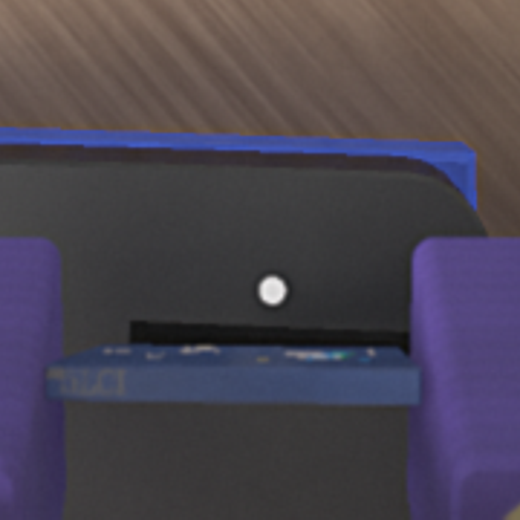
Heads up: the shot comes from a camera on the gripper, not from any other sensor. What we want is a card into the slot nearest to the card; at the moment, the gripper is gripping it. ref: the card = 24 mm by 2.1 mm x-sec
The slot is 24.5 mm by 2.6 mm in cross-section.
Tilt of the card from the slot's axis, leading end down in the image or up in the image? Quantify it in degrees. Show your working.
Leading end at [249, 360]
30 mm back along its center line: [233, 382]
If it were straight, that would be at [217, 437]
The difference has a component of 54.6 px up in the image
At about 16.74 px/mm, that's 54.6 / 16.74 = 3.3 mm
Its rear end leans asin(3.3 / 30) = 6° that way, so its leading end points down in the image
Answer: 6° down
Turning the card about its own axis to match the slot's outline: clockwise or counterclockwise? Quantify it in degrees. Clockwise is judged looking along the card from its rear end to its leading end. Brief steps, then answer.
Across its leading end, its midline runs from [101, 359] to [398, 362]
Matched to the slot, that would run from [101, 355] to [398, 366]
So it's rolled about 1° counterclockwise
Answer: 1° clockwise
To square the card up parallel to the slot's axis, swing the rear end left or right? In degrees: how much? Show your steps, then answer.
Leading end at [249, 360]
30 mm back along its center line: [233, 382]
If it were straight, that would be at [217, 437]
The difference has a component of 15.1 px right
At about 15.53 px/mm, that's 15.1 / 15.53 = 1.0 mm
Its rear end leans asin(1.0 / 30) = 2° that way, so its leading end points left
Answer: 2° left
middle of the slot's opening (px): [271, 343]
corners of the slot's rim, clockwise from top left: [130, 321], [415, 332], [415, 365], [128, 353]
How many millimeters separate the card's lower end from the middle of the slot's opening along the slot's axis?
Can't tell exactly from nearly end-on: roughly 1 to 18 mm. A look from the side would settle it.
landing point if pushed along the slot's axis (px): [256, 343]
